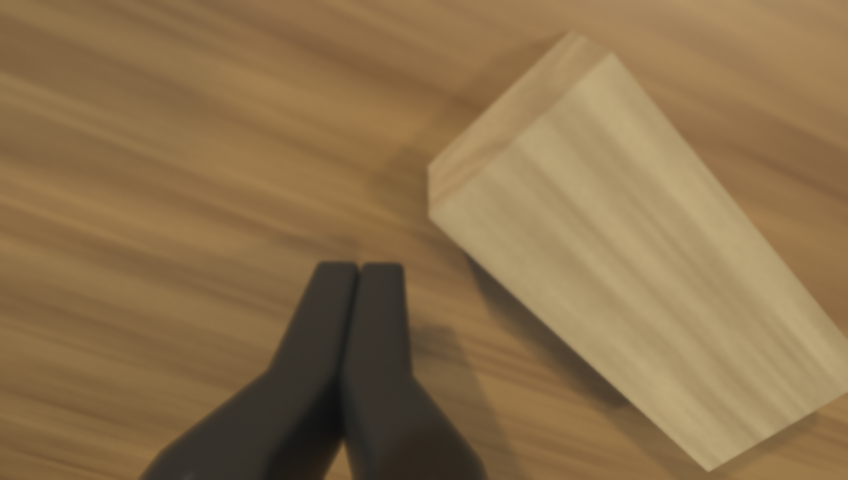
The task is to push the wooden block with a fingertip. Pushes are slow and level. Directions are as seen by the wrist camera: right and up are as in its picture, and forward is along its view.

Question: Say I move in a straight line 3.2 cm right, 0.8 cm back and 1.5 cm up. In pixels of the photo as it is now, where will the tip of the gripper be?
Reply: (545, 213)

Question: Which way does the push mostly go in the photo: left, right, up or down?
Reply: right

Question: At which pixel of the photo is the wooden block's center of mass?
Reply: (645, 267)

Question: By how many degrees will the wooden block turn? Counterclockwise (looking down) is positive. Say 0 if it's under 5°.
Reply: -24
